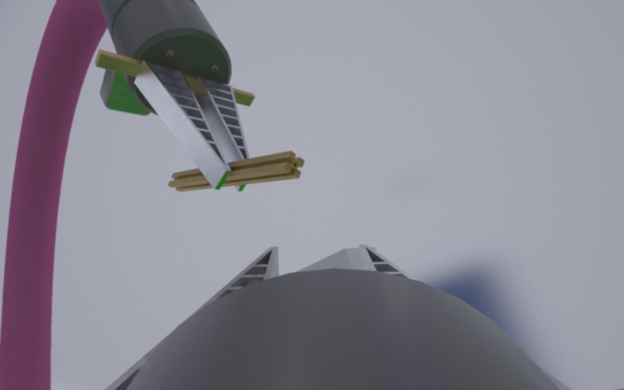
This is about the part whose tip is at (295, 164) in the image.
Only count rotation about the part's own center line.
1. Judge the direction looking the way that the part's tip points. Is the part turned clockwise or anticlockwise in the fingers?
Anticlockwise
